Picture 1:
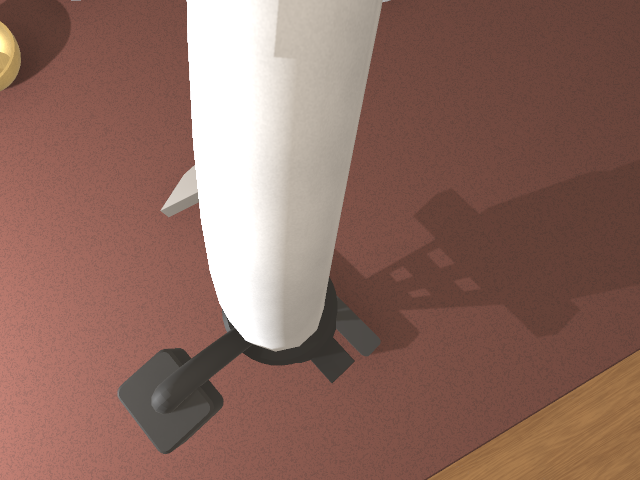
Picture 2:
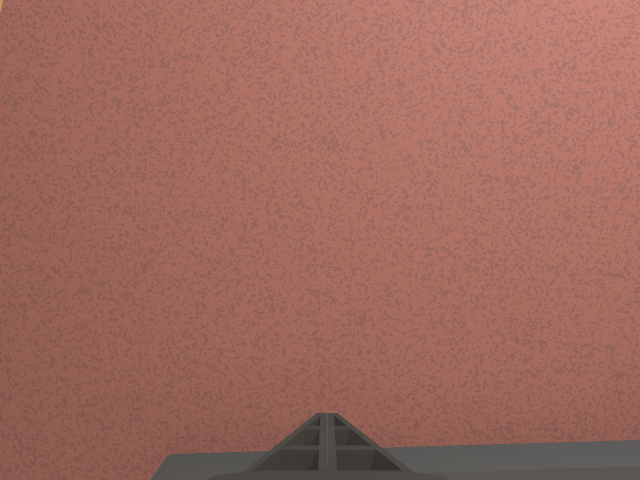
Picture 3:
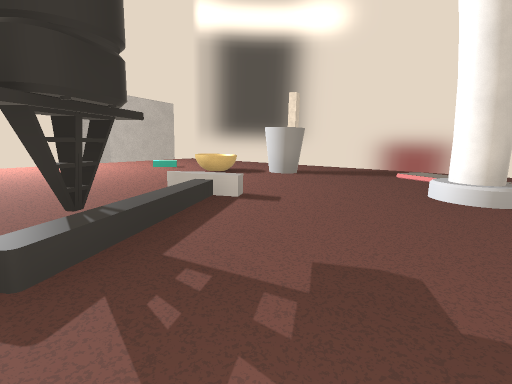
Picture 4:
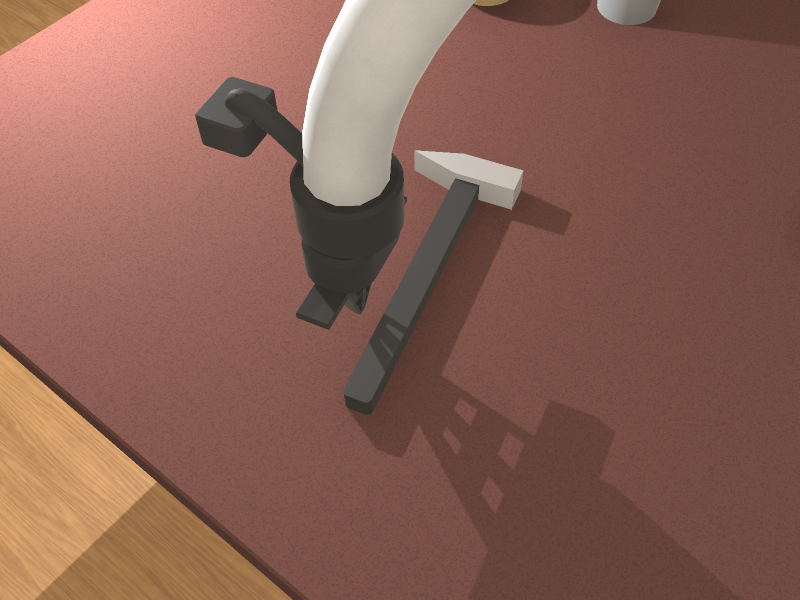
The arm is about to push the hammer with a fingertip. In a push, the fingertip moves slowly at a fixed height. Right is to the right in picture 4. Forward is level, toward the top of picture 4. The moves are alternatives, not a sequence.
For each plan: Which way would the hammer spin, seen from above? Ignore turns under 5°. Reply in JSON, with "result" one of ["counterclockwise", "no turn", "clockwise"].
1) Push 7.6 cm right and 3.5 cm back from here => {"result": "counterclockwise"}
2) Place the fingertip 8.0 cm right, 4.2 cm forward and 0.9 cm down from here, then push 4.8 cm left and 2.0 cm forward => {"result": "clockwise"}
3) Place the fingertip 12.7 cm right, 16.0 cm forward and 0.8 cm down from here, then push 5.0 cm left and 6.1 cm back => {"result": "clockwise"}
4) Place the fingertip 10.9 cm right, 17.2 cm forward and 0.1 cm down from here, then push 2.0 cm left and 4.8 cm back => {"result": "no turn"}
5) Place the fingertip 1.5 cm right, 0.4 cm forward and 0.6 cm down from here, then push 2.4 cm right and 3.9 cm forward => {"result": "no turn"}
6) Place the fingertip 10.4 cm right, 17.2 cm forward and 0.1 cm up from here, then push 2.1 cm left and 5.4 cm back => {"result": "no turn"}
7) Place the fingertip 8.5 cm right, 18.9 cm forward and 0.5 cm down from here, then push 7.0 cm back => {"result": "no turn"}
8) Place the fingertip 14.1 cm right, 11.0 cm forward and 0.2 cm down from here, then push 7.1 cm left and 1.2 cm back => {"result": "clockwise"}
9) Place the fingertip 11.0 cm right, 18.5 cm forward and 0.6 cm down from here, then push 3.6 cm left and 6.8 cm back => {"result": "counterclockwise"}
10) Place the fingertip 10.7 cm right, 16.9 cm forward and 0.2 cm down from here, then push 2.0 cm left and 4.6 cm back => {"result": "no turn"}
